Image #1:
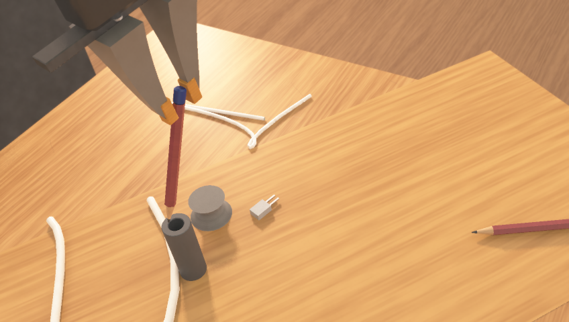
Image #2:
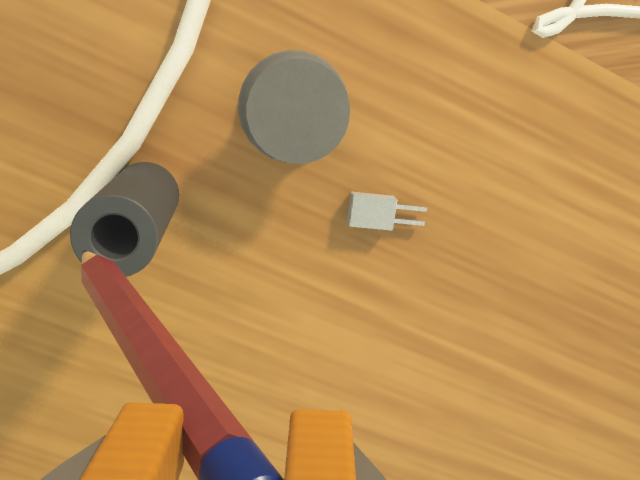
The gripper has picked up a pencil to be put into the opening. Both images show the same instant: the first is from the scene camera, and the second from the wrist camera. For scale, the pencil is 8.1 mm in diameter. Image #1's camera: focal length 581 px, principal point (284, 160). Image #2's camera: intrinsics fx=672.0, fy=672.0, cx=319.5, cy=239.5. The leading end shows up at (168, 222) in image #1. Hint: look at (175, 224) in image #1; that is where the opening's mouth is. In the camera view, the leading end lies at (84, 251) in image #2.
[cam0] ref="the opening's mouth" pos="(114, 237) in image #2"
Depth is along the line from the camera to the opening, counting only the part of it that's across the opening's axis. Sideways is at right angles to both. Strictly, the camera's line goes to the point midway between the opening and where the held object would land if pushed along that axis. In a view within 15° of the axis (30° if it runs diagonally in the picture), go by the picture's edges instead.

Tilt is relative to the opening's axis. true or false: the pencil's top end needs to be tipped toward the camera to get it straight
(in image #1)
true
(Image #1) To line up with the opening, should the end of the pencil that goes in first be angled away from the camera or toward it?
away
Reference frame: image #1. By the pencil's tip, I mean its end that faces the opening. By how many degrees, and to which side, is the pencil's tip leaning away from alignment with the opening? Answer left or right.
21 degrees, left
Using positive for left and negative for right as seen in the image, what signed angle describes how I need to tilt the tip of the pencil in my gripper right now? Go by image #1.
-21°
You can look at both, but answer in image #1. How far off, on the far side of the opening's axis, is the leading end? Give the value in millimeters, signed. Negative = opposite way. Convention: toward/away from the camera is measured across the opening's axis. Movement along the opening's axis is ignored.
-3.7
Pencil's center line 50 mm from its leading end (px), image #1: (173, 162)
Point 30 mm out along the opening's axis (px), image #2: (87, 273)
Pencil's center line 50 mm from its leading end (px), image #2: (136, 328)
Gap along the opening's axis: 8.4 mm
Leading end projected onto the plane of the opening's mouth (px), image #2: (91, 242)
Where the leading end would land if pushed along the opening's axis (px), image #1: (171, 230)
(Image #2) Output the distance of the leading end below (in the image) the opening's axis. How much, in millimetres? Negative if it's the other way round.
1.3
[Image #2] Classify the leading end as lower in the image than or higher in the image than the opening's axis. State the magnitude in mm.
Lower, 1.3 mm
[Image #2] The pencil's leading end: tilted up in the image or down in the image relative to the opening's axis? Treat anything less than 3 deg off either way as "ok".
ok
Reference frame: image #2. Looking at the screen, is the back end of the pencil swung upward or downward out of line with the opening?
downward
